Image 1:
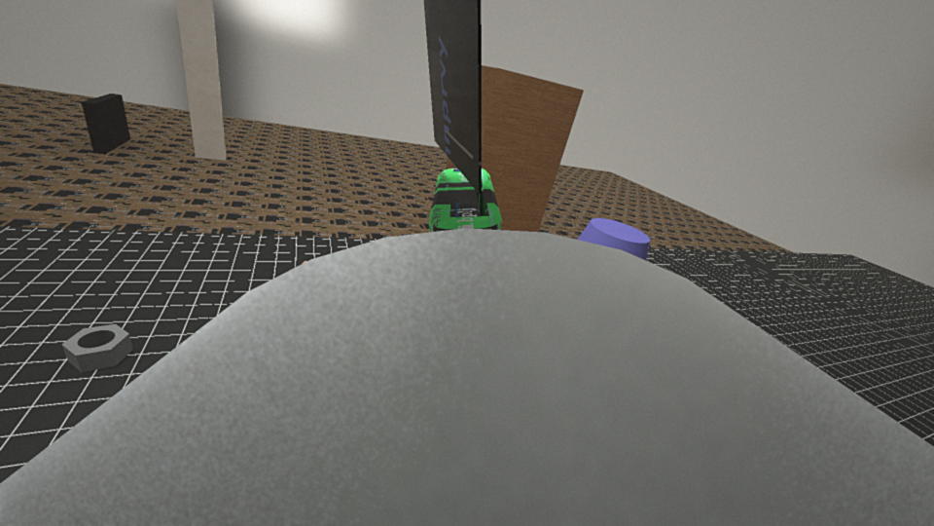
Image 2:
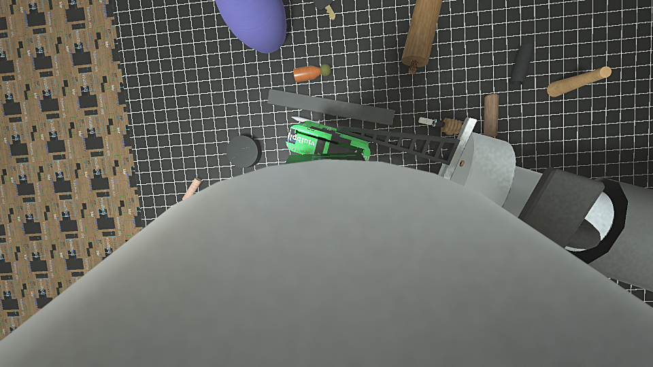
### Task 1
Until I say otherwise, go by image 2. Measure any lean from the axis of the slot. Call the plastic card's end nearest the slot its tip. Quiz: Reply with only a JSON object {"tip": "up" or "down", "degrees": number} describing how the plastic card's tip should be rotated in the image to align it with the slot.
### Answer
{"tip": "down", "degrees": 2}
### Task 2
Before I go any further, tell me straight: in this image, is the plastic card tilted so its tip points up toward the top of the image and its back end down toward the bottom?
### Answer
Yes
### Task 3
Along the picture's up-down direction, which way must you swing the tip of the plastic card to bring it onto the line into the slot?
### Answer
Downward
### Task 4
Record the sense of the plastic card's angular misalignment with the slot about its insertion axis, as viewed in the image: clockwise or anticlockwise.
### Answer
anticlockwise
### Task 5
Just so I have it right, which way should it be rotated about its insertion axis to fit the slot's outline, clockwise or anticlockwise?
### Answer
Clockwise
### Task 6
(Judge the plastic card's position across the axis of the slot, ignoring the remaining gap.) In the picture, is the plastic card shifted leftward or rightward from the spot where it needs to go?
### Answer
It's shifted leftward.
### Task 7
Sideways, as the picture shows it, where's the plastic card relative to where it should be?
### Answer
Too far left
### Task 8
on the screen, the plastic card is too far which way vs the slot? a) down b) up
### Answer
a
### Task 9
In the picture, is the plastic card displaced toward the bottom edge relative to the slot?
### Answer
Yes
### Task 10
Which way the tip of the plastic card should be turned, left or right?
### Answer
It should be turned to the right.
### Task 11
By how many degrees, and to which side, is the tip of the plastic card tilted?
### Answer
8° to the left
